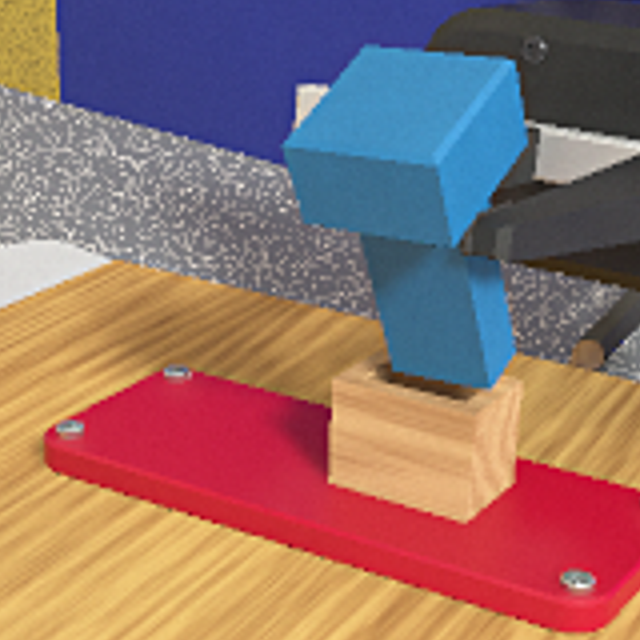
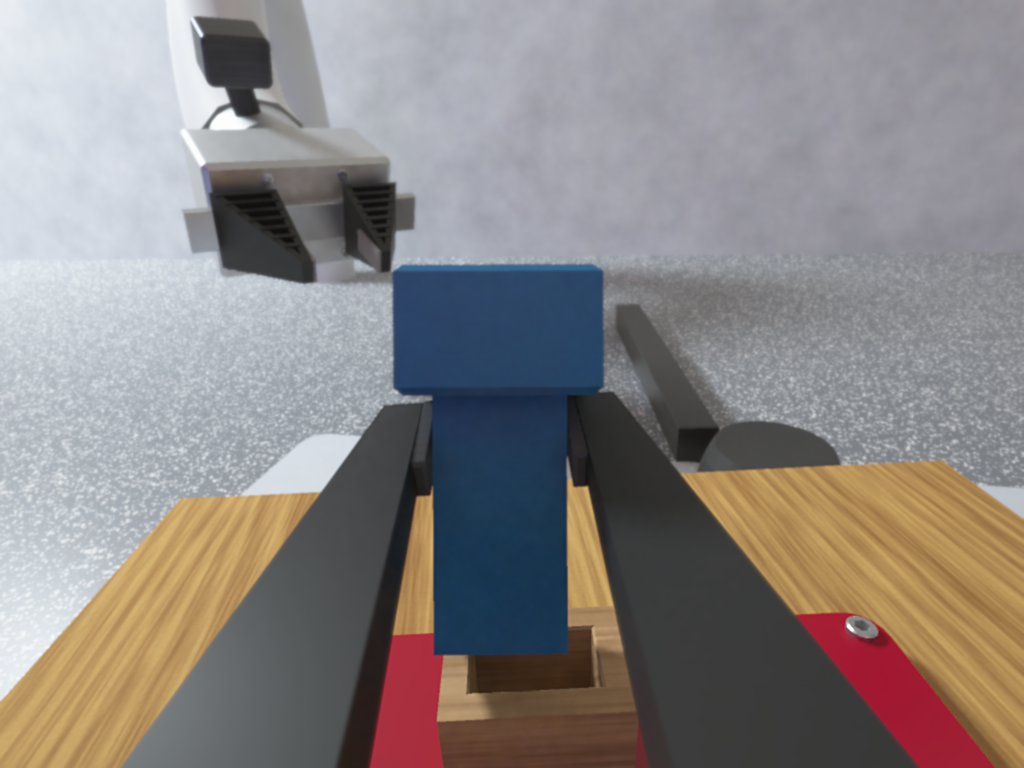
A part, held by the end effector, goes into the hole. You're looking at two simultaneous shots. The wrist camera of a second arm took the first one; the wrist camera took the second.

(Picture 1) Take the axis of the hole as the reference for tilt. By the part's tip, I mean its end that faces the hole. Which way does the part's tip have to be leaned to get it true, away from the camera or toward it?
Toward

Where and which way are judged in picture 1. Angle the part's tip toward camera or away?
toward

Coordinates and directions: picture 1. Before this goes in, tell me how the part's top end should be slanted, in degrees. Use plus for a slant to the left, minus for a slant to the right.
-13°

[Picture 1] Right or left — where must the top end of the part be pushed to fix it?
It must be pushed to the right.

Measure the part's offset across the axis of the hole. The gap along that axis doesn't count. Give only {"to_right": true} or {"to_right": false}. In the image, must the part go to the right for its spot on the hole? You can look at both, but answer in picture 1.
{"to_right": false}

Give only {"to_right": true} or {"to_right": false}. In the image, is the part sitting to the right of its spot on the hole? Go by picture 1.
{"to_right": true}

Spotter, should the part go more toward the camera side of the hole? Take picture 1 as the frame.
No

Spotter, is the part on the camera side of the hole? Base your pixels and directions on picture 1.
Yes
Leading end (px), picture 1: (454, 361)
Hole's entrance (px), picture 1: (427, 379)
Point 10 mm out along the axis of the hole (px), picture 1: (431, 323)
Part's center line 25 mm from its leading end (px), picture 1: (428, 240)
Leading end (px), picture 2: (501, 638)
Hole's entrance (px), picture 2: (533, 657)
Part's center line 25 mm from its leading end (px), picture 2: (500, 462)
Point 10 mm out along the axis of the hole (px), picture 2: (531, 605)
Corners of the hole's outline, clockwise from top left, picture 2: (472, 633), (591, 627), (602, 684), (469, 691)
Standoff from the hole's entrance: 4.2 mm
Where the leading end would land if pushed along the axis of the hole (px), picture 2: (502, 659)
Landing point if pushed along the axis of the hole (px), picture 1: (452, 385)
